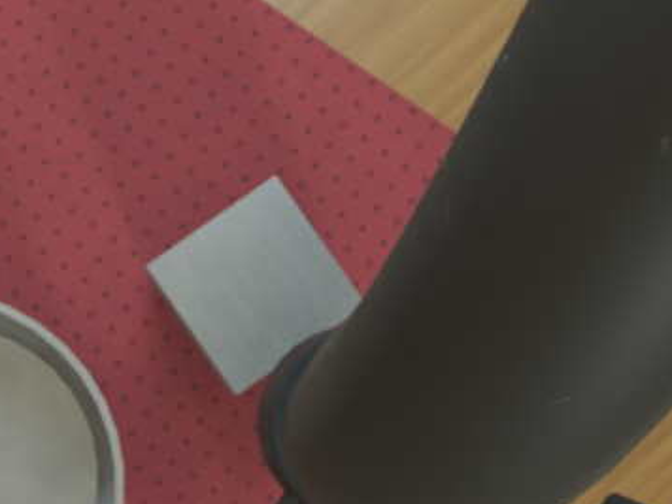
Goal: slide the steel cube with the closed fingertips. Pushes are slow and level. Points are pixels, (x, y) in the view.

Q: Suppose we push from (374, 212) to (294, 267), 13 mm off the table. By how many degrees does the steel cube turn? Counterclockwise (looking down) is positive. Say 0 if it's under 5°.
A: 0
